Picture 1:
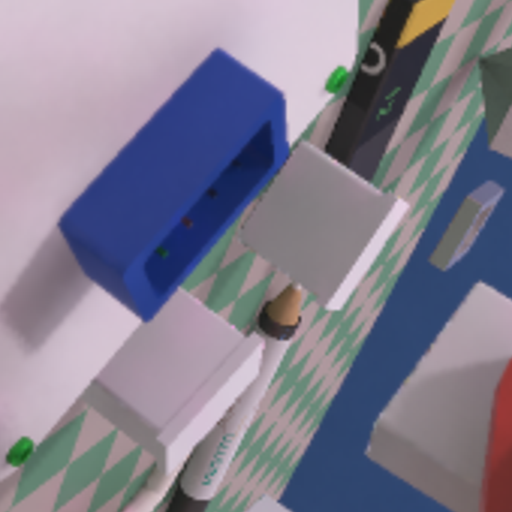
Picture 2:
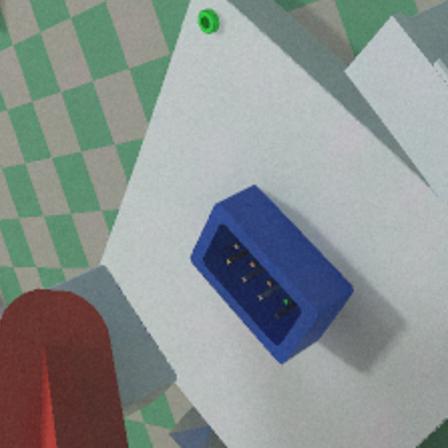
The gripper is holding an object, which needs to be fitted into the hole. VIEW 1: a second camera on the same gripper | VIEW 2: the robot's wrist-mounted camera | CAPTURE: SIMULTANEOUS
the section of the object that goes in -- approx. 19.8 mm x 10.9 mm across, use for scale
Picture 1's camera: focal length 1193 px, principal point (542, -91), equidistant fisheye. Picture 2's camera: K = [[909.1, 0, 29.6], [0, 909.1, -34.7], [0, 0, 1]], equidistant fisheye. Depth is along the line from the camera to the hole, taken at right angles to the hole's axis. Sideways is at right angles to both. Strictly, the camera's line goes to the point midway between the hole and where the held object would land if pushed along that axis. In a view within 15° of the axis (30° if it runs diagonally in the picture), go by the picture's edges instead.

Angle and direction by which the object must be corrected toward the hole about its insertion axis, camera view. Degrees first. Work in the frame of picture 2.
9.1° counterclockwise
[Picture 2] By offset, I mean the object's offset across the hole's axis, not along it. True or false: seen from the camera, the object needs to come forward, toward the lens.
False
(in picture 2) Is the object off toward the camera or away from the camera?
toward the camera
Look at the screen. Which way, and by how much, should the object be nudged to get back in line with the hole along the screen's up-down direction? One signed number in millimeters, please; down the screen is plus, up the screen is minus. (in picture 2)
+2.4 mm
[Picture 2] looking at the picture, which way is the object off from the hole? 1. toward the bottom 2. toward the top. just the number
2
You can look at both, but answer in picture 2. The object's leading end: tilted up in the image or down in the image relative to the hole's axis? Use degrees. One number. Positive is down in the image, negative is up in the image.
0.6
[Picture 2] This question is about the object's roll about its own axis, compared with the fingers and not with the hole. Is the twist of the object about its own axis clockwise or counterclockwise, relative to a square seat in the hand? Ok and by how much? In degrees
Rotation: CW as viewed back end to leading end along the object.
0.0°
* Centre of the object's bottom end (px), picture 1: (421, 368)
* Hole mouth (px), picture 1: (212, 211)
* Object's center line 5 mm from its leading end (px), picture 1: (463, 394)
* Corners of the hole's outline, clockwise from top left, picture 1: (270, 116), (275, 163), (157, 301), (141, 264)
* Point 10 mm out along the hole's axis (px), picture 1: (289, 267)
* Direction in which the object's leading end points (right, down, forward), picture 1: [-0.85, -0.48, 0.21]
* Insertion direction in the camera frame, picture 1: [-0.84, -0.50, 0.21]
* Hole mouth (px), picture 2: (249, 285)
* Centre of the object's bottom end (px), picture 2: (129, 333)
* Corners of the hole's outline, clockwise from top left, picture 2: (221, 220), (303, 310), (277, 348), (201, 261)
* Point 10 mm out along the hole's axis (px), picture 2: (204, 311)
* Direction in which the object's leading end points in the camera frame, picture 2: [0.84, -0.21, 0.49]
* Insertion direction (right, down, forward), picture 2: [0.84, -0.21, 0.51]
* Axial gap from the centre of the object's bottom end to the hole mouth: 26.0 mm
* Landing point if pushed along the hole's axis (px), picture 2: (259, 262)
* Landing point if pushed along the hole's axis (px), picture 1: (220, 227)
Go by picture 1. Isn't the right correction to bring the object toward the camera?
Yes
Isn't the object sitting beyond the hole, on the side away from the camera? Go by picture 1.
Yes
